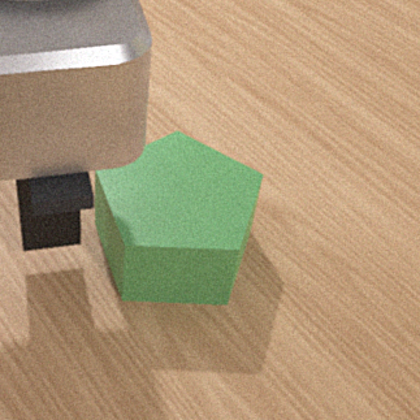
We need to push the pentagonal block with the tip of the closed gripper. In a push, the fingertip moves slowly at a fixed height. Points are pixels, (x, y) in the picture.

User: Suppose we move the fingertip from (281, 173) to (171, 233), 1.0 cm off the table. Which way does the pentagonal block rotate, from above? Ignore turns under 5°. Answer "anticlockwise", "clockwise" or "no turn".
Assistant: no turn
